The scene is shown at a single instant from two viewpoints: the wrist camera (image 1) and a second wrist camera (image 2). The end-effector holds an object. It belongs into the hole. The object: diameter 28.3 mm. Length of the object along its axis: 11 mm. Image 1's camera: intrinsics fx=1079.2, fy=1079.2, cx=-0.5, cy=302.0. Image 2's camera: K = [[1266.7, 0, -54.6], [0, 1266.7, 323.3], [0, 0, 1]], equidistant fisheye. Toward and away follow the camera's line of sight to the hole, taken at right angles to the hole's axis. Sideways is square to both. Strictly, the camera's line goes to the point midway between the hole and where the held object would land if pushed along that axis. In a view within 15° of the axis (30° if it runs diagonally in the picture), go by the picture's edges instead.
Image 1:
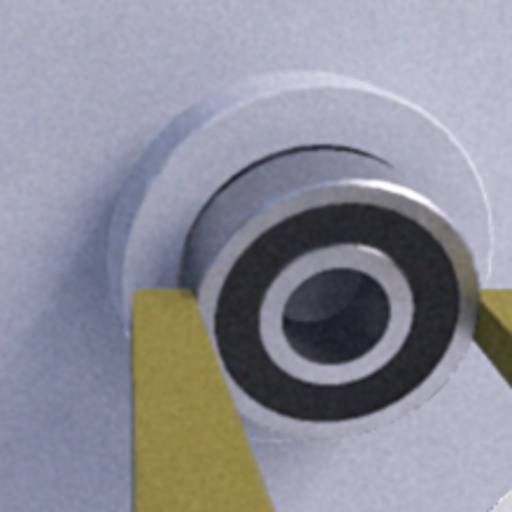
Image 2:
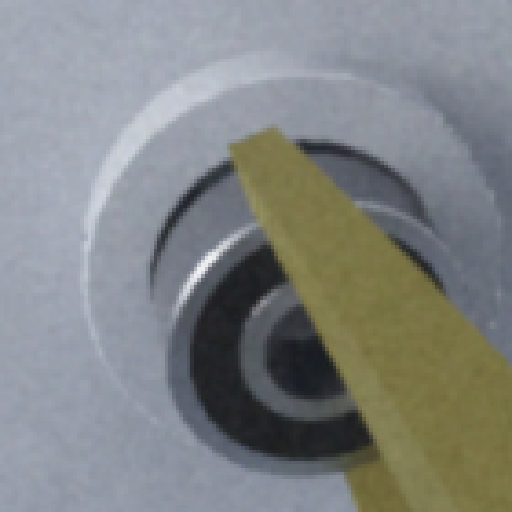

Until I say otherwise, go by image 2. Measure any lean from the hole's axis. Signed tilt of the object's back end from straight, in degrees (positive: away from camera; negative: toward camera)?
+5°
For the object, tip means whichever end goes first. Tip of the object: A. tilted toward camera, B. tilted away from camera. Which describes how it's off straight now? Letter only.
A
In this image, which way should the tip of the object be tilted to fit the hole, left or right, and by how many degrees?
Right, 4 degrees
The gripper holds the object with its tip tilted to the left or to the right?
The tip is tilted to the left.
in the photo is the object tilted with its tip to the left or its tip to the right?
left
